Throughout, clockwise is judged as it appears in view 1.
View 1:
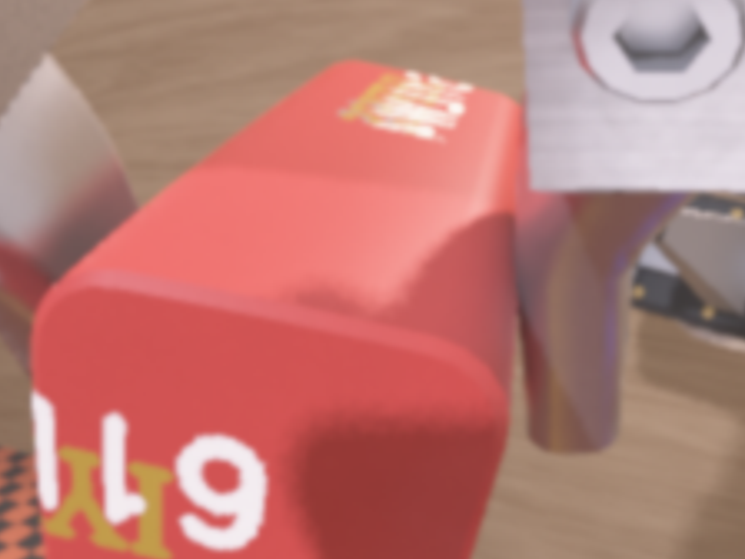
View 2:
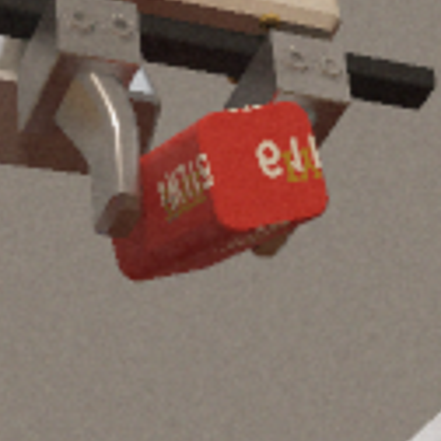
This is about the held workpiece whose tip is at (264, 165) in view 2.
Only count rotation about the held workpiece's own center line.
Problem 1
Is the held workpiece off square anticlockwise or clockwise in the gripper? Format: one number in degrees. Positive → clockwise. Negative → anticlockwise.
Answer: 17.8
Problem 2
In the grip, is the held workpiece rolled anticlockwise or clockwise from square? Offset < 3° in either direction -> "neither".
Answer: clockwise
